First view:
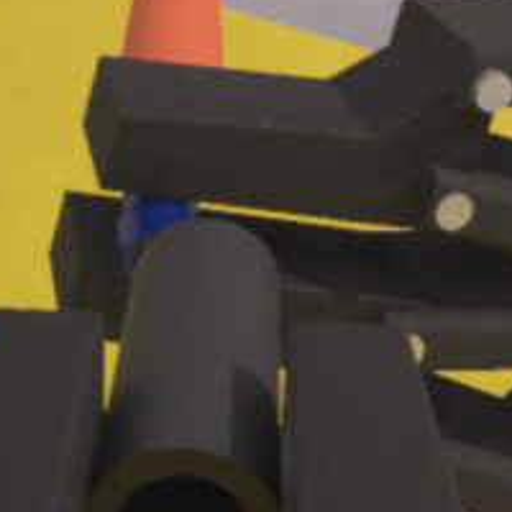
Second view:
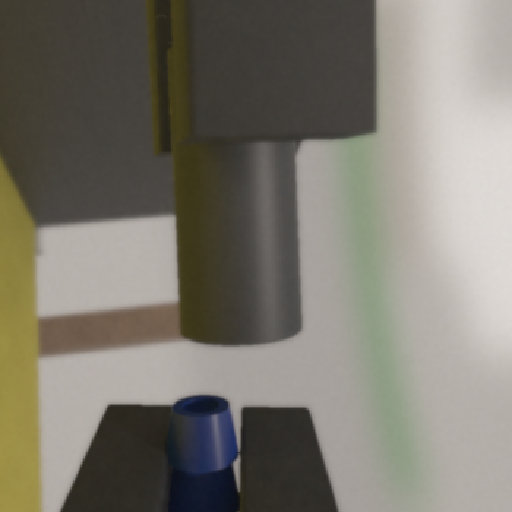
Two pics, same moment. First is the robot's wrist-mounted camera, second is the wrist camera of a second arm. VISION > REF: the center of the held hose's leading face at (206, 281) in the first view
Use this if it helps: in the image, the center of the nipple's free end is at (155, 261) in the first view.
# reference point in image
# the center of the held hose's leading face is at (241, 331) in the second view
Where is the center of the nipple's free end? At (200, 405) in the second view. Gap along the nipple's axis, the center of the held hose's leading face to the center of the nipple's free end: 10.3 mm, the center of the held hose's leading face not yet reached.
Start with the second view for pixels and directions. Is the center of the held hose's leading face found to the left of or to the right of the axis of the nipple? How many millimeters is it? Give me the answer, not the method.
right, 5.1 mm
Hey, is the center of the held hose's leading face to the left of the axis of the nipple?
no
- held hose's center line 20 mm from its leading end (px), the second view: (234, 158)
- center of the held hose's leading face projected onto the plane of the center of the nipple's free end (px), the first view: (206, 228)
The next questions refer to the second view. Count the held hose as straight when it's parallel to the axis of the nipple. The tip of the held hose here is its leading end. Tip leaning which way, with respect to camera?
Toward the camera.
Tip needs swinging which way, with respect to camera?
Away from the camera.
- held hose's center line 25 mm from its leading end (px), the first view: (189, 460)
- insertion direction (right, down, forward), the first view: [-0.04, -0.29, 0.96]
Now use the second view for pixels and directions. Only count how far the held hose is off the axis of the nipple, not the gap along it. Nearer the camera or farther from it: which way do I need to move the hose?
Farther from it.
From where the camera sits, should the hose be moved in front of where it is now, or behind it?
behind
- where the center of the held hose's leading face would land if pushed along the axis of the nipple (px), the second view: (243, 418)
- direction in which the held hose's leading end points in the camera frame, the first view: [0.01, -0.29, 0.96]
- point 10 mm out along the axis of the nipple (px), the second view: (198, 325)
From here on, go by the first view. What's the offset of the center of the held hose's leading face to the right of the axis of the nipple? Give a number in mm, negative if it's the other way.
5.3
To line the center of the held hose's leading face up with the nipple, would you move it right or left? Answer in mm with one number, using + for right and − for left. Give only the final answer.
-5.3
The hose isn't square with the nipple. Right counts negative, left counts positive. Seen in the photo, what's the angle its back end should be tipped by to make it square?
-2.9°
